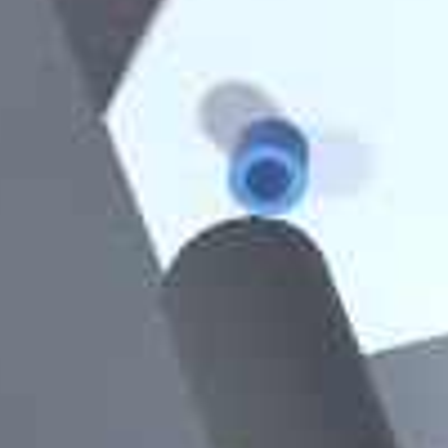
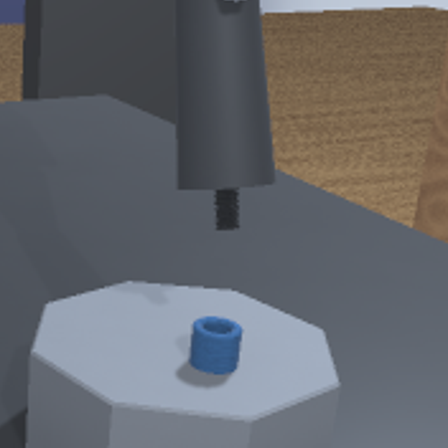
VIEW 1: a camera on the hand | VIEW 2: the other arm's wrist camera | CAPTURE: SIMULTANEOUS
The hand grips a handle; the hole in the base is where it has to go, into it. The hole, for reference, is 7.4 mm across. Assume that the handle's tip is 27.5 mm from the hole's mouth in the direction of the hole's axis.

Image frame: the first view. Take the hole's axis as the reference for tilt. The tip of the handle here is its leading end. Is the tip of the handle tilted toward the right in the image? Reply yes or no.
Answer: no
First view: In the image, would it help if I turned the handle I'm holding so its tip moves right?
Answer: Yes
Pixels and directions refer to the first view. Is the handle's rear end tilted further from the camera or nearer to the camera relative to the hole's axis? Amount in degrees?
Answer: 4° nearer
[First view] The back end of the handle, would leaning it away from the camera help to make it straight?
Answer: Yes
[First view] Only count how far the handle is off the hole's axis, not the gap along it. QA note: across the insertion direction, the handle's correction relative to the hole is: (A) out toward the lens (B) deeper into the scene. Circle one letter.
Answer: B
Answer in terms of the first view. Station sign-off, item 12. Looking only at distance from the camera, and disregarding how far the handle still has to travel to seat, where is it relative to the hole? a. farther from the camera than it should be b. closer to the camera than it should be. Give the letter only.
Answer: b
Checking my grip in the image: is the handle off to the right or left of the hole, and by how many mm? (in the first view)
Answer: Left, 2.9 mm
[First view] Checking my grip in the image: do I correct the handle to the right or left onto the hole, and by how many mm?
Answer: Right, 2.9 mm
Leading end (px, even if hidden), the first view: (232, 257)
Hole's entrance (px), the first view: (266, 182)
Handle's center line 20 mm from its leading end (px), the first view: (259, 330)
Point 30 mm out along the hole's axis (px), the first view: (249, 278)
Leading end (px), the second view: (228, 228)
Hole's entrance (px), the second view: (217, 326)
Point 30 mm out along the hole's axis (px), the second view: (230, 215)
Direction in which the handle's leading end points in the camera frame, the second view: [0.08, 0.99, 0.11]
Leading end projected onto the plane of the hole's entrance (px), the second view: (216, 331)
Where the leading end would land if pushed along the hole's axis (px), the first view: (250, 170)
